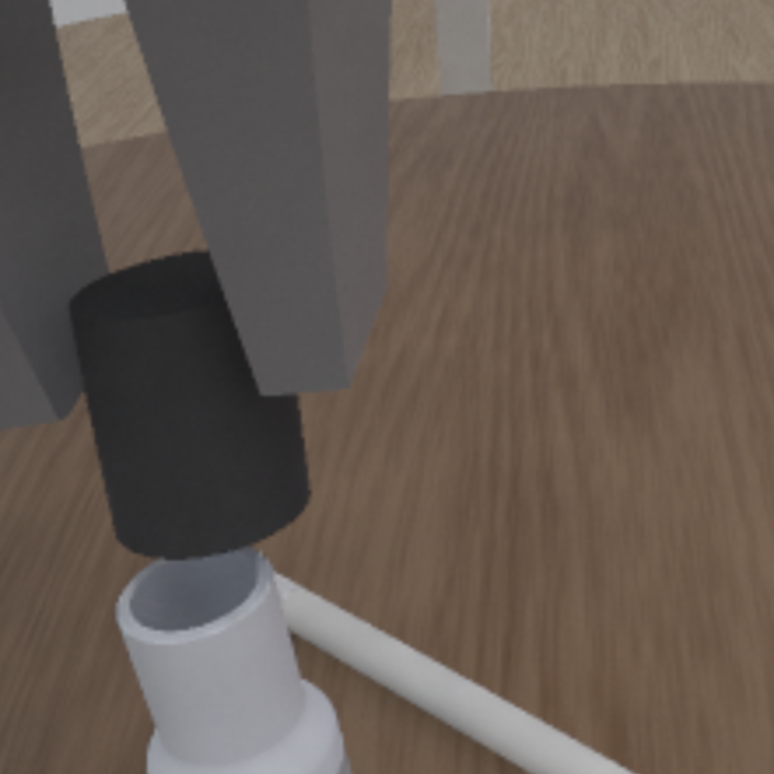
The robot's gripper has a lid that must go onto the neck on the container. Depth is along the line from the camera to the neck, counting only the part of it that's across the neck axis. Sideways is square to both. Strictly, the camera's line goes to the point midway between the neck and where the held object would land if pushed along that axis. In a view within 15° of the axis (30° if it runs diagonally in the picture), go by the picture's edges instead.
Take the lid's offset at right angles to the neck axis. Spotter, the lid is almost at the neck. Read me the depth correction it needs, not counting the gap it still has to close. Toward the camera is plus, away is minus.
+2.2 mm
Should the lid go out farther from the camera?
No
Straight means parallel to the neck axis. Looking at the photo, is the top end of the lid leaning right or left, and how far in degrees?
Right, 4°
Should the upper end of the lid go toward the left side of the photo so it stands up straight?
Yes
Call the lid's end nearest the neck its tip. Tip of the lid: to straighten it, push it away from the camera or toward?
Away
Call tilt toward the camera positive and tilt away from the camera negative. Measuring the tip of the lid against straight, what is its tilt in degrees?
+5°
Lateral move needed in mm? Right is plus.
-3.7 mm
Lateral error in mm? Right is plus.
3.7 mm
